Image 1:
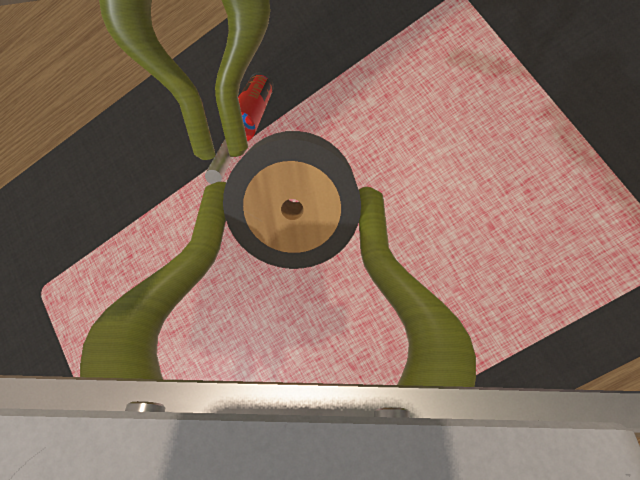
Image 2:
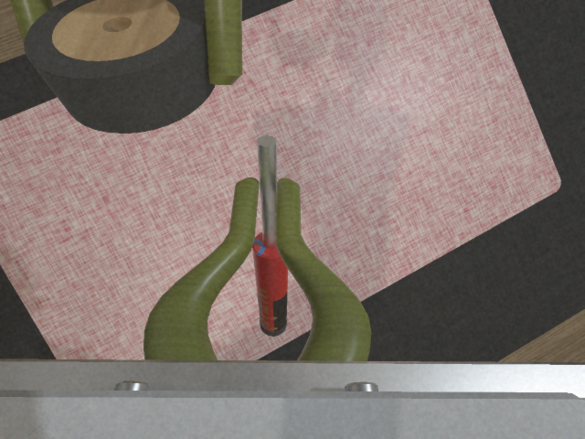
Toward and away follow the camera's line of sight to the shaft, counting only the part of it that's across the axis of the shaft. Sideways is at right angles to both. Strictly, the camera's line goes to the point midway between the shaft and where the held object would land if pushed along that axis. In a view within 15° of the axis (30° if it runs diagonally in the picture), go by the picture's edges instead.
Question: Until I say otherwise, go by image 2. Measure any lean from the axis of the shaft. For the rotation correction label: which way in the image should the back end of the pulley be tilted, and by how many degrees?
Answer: Right, 5°
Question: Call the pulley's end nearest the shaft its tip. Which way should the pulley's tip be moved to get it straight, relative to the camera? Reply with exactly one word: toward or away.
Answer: toward
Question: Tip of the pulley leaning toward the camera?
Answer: No
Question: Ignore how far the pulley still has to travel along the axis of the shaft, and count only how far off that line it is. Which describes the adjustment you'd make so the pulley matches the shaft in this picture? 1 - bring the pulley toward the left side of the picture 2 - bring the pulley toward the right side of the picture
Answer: 2
